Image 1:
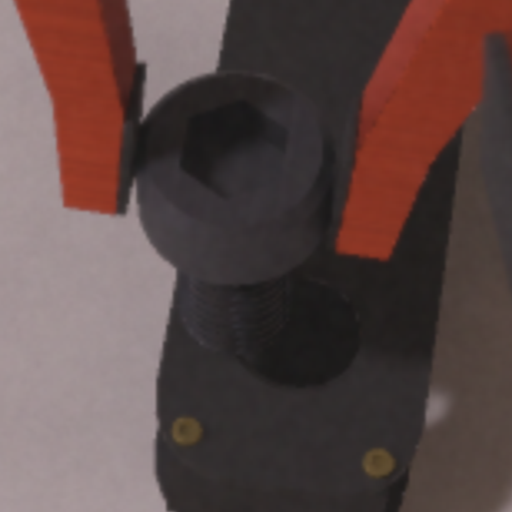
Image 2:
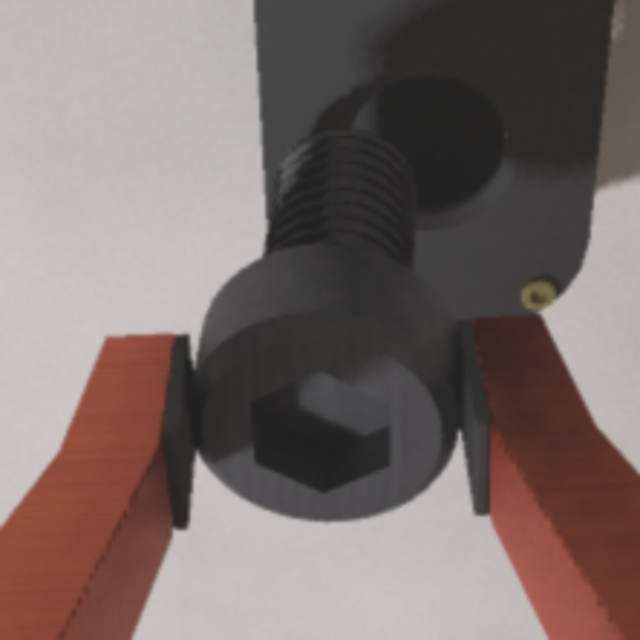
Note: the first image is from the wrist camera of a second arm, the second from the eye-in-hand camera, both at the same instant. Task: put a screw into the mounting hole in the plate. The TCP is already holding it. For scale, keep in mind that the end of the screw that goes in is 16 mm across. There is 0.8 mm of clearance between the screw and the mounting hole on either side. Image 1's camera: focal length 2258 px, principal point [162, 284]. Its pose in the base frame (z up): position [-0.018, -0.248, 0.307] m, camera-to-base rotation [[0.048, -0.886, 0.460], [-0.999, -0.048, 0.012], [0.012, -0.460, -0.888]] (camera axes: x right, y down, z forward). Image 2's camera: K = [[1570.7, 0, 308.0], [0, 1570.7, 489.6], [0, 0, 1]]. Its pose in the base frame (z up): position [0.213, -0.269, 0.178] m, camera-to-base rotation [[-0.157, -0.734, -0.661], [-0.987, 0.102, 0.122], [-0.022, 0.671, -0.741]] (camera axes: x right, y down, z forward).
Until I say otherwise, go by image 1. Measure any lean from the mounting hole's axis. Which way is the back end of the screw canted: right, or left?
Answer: It's canted left.
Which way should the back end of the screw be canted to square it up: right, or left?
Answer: It should be canted right.
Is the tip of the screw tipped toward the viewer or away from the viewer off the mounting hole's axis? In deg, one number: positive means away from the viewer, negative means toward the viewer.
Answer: 0
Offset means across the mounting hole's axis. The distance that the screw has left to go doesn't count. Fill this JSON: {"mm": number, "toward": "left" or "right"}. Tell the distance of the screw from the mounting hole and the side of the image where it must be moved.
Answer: {"mm": 9.2, "toward": "right"}
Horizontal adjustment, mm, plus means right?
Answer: 9.2 mm
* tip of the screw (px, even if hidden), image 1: [235, 306]
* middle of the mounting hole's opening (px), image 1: [299, 326]
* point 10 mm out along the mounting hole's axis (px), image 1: [304, 293]
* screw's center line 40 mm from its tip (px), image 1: [234, 156]
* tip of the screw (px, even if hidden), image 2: [345, 188]
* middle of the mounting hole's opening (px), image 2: [427, 153]
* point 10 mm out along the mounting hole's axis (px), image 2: [430, 201]
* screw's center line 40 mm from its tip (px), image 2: [322, 422]
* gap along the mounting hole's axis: 5.2 mm
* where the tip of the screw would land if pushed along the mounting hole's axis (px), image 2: [345, 163]
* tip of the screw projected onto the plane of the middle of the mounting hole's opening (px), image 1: [234, 323]
